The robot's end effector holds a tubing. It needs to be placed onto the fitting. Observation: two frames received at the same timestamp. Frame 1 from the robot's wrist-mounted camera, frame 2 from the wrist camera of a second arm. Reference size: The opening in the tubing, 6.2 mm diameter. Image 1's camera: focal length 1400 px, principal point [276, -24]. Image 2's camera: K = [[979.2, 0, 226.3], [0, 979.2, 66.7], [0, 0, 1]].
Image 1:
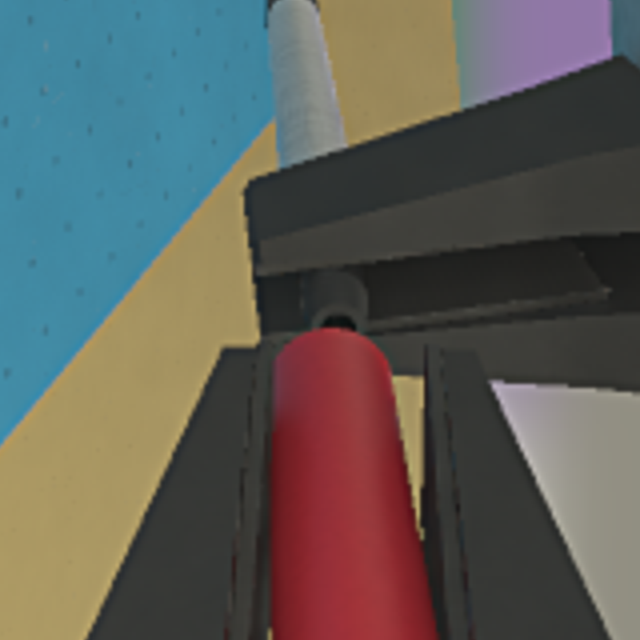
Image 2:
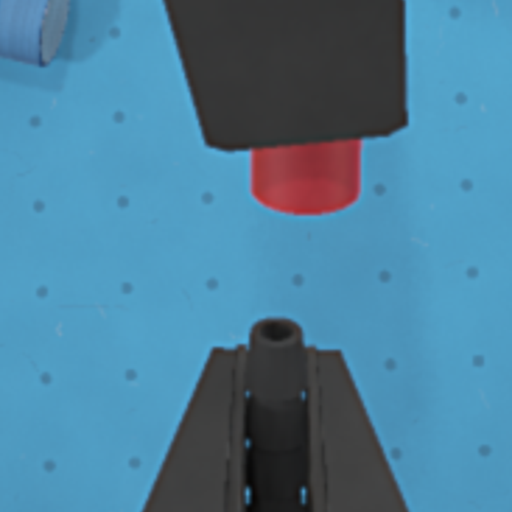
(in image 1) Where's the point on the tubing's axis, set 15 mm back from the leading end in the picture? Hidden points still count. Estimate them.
[341, 505]
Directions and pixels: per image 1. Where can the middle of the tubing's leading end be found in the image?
[330, 382]
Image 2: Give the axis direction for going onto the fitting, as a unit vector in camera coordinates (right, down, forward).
[0.01, 0.95, 0.31]
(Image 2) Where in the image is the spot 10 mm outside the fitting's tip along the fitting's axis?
[276, 226]
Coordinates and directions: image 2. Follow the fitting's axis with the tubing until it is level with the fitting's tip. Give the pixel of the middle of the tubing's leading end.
[303, 324]
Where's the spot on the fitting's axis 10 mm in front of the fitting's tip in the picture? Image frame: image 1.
[347, 392]
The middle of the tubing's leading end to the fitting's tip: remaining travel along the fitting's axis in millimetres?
12.5 mm
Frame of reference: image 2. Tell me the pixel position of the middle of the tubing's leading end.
[305, 193]
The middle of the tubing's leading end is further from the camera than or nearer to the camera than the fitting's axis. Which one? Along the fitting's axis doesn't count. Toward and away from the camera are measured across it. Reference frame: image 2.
further
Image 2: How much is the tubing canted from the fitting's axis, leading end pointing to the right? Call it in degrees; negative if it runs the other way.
0
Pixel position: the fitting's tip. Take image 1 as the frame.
[338, 329]
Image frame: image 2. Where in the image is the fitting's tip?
[276, 331]
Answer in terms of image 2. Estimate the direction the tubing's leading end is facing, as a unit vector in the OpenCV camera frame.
[0.01, 0.96, 0.29]
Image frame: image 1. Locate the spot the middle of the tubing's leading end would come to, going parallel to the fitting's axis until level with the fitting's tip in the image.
[320, 304]
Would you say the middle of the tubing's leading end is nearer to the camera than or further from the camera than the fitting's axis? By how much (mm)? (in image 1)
2.4 mm nearer
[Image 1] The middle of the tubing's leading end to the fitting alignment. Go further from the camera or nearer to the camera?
further
